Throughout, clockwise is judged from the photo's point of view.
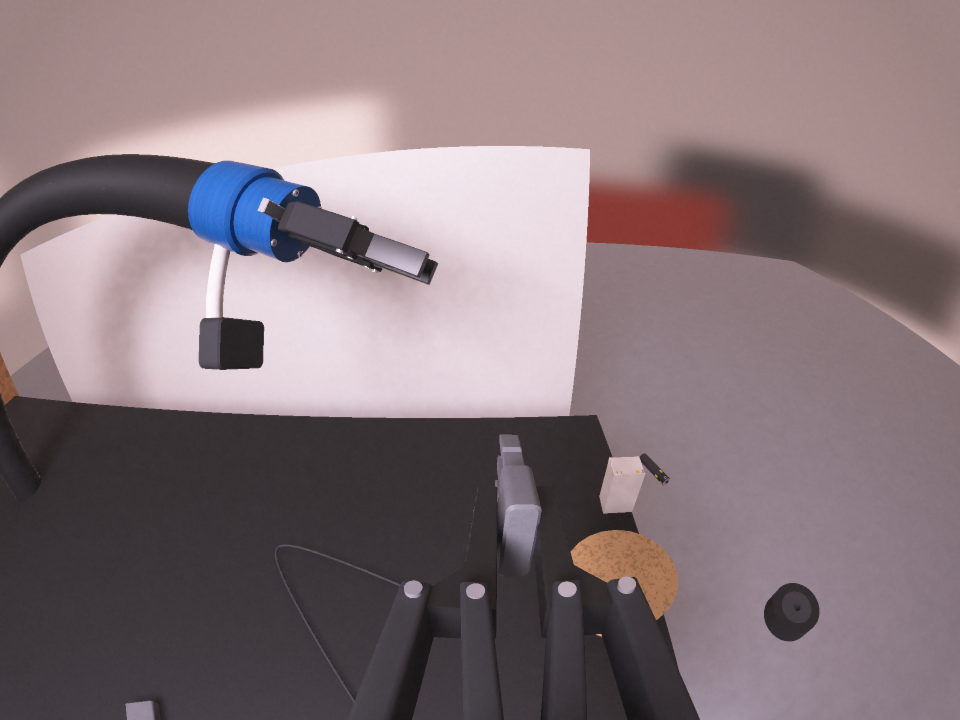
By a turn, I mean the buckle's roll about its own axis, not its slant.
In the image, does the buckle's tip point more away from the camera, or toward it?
away

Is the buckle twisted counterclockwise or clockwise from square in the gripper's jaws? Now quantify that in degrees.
clockwise, 4°

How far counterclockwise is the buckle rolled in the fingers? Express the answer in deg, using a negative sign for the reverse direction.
-4
